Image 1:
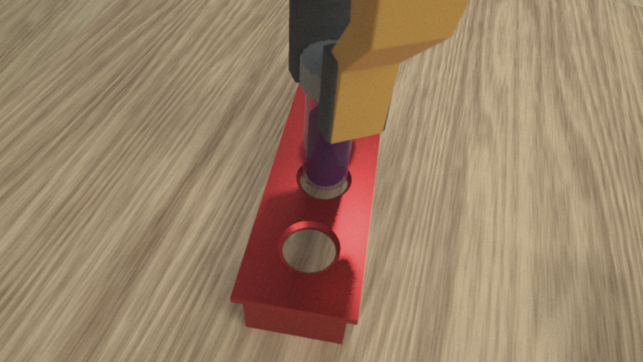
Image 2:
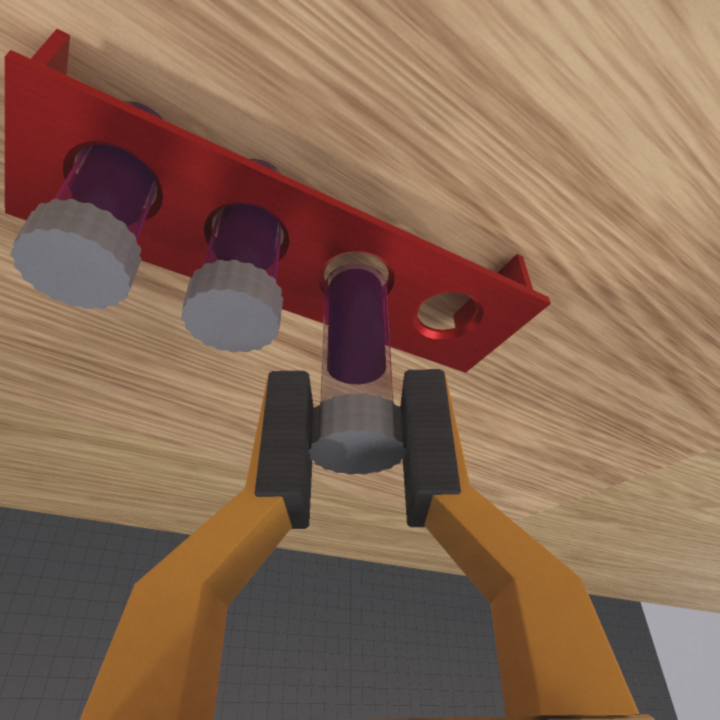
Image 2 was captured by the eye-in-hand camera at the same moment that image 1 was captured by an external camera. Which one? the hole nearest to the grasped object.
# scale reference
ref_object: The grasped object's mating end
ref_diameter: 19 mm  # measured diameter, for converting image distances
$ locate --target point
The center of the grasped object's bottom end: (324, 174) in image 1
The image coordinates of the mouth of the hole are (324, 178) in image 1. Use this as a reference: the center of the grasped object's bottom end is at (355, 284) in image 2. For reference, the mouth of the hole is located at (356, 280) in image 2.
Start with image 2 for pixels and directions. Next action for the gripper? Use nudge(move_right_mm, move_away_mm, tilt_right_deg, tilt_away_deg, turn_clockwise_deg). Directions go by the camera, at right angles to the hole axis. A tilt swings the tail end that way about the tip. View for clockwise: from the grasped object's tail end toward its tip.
nudge(0.2, 0.3, 0, 0, 0)
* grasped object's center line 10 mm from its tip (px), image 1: (326, 158)
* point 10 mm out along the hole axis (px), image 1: (325, 161)
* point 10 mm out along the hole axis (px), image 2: (356, 304)
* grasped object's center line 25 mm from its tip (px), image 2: (356, 347)
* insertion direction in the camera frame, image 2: [-0.01, -0.80, 0.60]
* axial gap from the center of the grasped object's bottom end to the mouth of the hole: 2 mm
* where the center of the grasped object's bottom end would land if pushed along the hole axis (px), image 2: (355, 280)
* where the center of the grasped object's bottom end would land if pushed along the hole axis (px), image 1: (324, 177)
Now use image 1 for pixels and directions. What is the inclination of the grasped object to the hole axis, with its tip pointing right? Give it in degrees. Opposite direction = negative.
0
